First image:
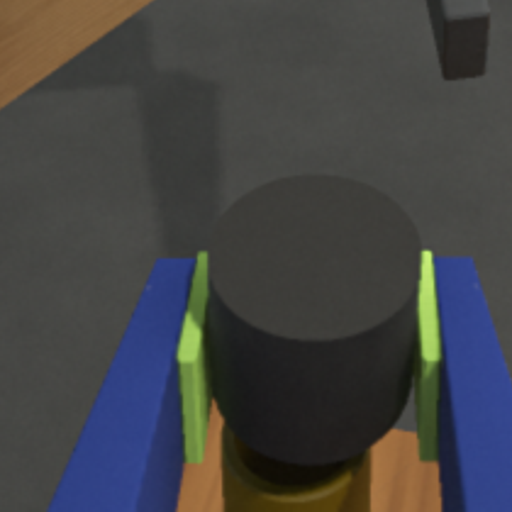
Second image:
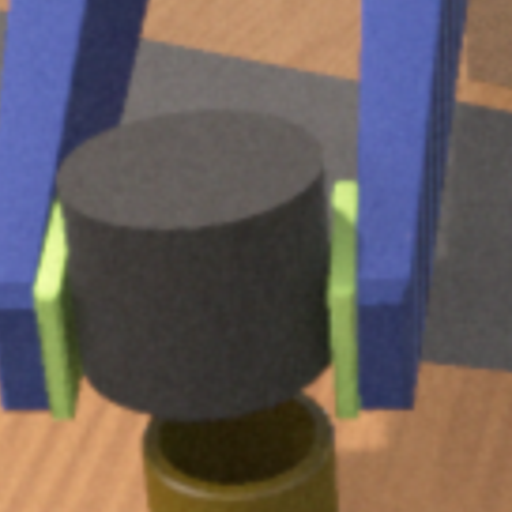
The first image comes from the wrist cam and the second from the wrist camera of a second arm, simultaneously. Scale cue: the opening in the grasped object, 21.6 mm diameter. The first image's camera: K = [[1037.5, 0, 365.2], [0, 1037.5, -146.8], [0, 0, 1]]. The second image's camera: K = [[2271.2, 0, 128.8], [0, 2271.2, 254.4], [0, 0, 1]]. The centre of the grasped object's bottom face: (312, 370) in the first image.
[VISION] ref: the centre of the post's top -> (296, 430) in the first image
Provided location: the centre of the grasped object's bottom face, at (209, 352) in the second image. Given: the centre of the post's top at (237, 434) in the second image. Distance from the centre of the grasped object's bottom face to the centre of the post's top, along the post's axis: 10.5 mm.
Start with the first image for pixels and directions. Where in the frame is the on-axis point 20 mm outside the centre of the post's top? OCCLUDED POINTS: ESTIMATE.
(295, 311)
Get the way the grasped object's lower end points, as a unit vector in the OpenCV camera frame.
[-0.04, 0.91, 0.42]
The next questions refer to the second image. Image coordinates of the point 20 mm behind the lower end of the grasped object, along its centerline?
(190, 177)
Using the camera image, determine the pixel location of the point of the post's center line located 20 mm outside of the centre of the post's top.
(224, 276)
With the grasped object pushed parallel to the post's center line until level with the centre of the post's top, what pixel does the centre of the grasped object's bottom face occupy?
(216, 433)
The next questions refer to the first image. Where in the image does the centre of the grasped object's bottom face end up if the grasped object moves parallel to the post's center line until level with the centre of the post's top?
(312, 431)
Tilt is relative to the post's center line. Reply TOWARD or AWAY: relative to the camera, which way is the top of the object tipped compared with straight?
TOWARD
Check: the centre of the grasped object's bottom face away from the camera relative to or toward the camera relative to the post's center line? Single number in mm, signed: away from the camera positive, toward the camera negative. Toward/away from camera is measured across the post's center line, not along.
-0.2
